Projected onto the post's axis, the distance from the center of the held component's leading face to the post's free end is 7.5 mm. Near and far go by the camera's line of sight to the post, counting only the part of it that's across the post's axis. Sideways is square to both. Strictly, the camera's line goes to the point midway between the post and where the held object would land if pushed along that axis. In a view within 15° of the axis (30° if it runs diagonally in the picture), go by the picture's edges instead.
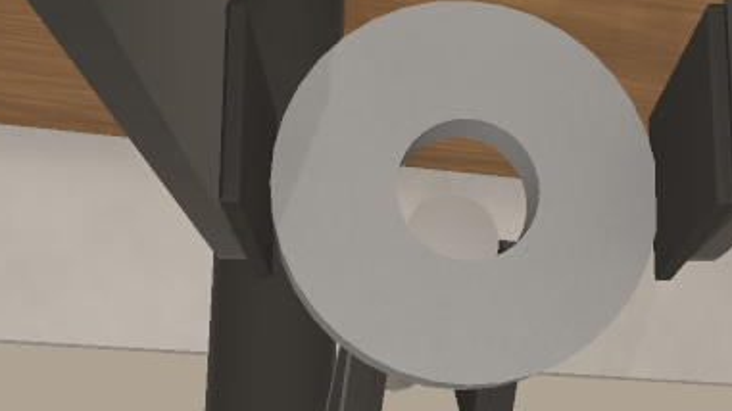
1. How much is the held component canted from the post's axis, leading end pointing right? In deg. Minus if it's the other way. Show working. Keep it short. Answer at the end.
Leading end at [458, 204]
10 mm back along its center line: [472, 183]
If it were straight, that would be at [468, 183]
The difference has a component of 3.3 px right
At about 8.0 px/mm, that's 3.3 / 8.0 = 0.4 mm
Its tail end leans asin(0.4 / 10) = 2° that way, so its leading end points left
Answer: -2
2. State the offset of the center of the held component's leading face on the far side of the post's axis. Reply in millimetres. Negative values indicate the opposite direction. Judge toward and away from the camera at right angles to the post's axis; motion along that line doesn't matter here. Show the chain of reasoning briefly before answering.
Leading end at [458, 204], post at [451, 240]
Gap along the axis ≈ 7.5 mm
Pushed straight on, it lands at [452, 218]
Its miss has a component of 21.0 px away from the camera
Scale that way ≈ 6.91 px/mm
Offset = 21.0 / 6.91 = 3.0 mm
Answer: 3.0
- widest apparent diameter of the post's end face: 96 px
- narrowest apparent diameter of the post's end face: 93 px
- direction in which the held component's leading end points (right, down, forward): [-0.11, 0.10, 0.99]
